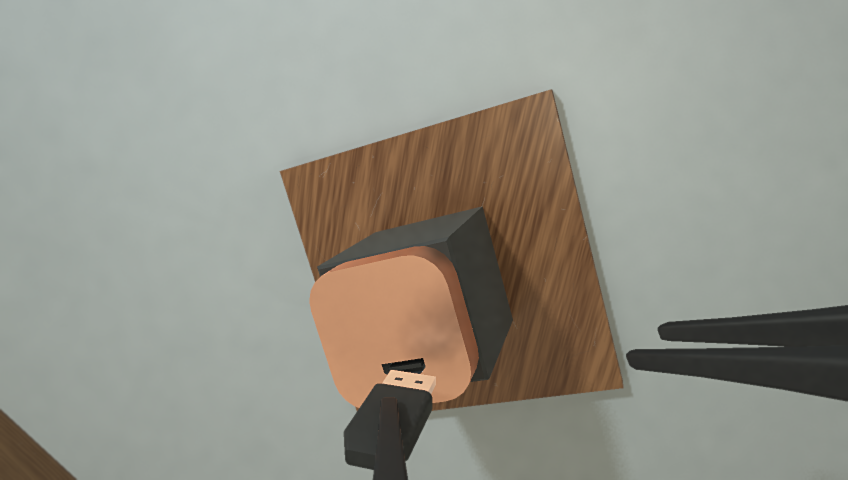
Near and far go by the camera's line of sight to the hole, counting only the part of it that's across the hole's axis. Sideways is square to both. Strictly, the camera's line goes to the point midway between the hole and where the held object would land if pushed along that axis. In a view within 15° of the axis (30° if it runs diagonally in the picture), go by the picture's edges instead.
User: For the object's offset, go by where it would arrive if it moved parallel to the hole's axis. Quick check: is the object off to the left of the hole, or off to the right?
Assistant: It's off to the right.

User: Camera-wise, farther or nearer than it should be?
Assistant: Nearer

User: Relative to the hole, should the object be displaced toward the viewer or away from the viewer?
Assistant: Away from the viewer

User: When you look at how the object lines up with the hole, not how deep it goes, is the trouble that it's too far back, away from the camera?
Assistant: No

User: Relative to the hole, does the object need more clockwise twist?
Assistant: No.

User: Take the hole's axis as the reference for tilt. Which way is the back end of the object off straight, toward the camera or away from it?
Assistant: Away from the camera, by 6°.
